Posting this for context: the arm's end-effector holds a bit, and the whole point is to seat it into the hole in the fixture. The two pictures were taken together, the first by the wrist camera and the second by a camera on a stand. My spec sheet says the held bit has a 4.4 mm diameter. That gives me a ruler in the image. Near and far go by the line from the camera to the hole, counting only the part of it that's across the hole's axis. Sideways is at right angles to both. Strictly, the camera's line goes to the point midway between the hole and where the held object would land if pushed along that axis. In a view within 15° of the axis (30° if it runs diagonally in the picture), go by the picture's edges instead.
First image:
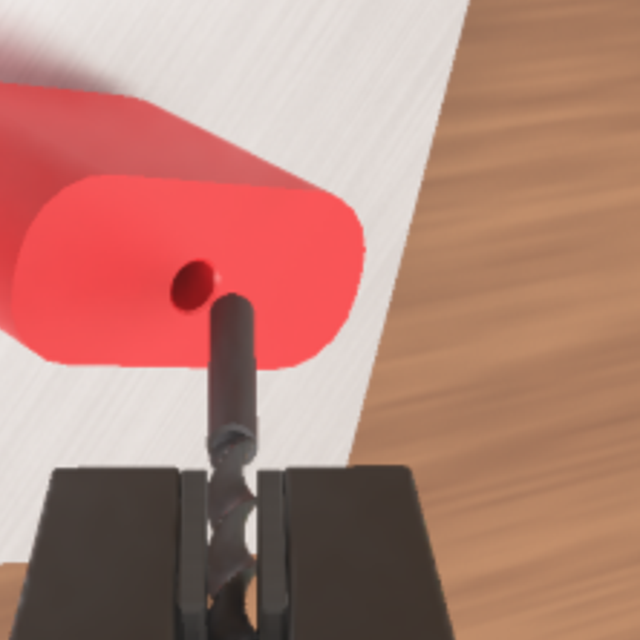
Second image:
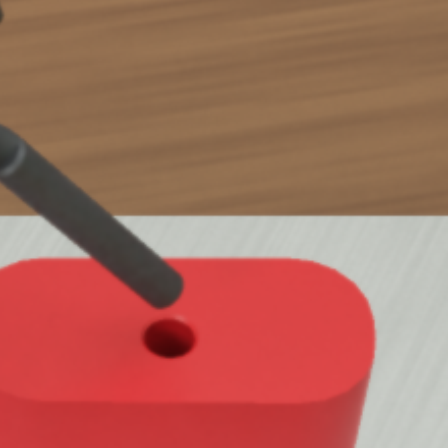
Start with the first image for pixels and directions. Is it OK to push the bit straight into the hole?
Not yet. Tilt the bit's tail end 20 degrees toward the top of the picture and 29 degrees further from the camera, pivoting on its leading end. Shift the bit 0.6 mm further from the camera. Then push it straight in.
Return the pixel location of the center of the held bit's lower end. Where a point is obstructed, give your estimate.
(231,312)
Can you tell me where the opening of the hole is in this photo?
(195,286)
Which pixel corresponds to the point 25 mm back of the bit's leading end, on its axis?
(232,423)
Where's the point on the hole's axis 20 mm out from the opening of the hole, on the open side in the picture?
(314,357)
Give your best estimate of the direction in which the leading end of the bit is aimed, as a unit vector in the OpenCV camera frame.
[-0.03, -0.37, 0.93]
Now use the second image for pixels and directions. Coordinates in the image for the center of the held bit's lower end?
(167,291)
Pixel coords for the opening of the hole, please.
(169,336)
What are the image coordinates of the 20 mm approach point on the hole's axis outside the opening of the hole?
(181,207)
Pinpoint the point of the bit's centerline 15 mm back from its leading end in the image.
(89,226)
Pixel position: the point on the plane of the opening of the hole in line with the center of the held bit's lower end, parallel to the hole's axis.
(163,336)
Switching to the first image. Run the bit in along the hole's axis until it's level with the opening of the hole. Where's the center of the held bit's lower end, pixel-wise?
(189,287)
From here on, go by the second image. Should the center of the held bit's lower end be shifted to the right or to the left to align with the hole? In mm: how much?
0.6 mm right
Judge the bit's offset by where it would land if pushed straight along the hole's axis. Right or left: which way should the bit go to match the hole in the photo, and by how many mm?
Right, 0.6 mm
